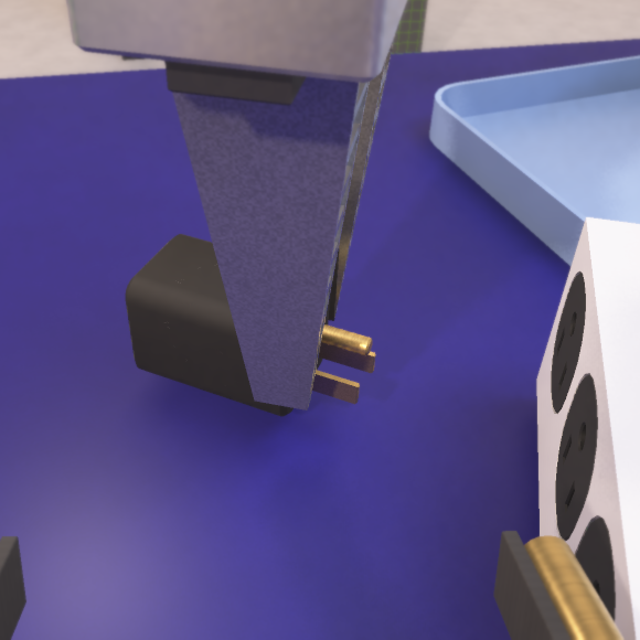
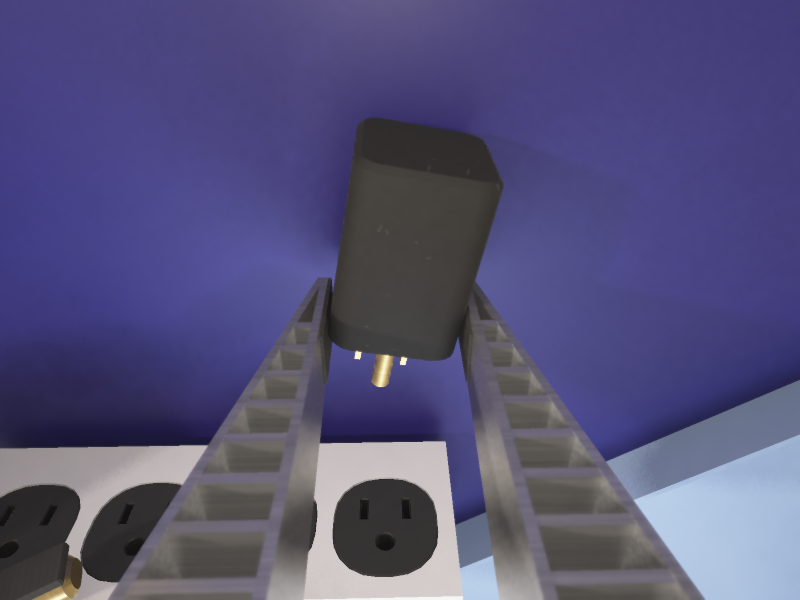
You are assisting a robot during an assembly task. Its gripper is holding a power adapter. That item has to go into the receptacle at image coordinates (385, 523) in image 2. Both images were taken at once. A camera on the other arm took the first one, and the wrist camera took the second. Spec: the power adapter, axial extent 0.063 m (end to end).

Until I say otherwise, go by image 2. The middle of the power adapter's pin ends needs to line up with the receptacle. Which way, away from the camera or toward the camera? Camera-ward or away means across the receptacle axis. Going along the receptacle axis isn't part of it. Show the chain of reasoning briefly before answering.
Image 2: tip at (379, 367), receptacle at (385, 523)
Image 1: tip at (368, 364), receptacle at (566, 342)
Let g be the gap along the axis, d the offset away from image 2's camera, and s the offset to the right in image 2
s ≈ -0.5 mm
In image 2 it looks 39.9 mm out along the axis: 0.57 g + 0.82 d = 39.9
In image 1 it looks 46.9 mm out along the axis: 0.98 g + 0.11 d + 0.14 s = 46.9
Solving: g = 46.1 mm, d = 16.6 mm
So: Toward

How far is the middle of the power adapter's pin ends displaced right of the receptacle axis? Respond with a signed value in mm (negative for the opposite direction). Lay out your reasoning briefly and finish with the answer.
Tip at (379, 367), receptacle at (385, 523)
Gap along the axis ≈ 45.9 mm
Pushed straight in, it lands at (382, 477)
Its miss has a component of 1.6 px left
Scale that way ≈ 3.26 px/mm
Offset = 1.6 / 3.26 = 0.5 mm
So: -0.5

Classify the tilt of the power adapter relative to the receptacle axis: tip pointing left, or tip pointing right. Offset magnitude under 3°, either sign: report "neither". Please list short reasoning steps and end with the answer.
Tip at (379, 367)
50 mm back along its center line: (415, 202)
If it were straight, that would be at (375, 199)
The difference has a component of 40.4 px right
At about 4.41 px/mm, that's 40.4 / 4.41 = 9.2 mm
Its tail end leans asin(9.2 / 50) = 11° that way, so its tip points left
So: Left
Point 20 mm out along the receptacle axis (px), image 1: (481, 329)
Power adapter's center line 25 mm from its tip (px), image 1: (280, 337)
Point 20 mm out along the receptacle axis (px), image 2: (384, 478)
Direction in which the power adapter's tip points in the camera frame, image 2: [-0.18, 0.81, 0.55]
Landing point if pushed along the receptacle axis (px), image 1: (550, 395)

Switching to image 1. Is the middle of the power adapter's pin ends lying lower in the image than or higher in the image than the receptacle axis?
Lower

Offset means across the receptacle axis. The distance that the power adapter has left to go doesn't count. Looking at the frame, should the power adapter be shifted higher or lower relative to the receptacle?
Higher

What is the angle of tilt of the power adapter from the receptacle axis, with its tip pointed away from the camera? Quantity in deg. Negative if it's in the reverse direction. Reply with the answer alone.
-8

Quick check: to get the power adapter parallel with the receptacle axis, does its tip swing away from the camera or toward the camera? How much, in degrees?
8° away
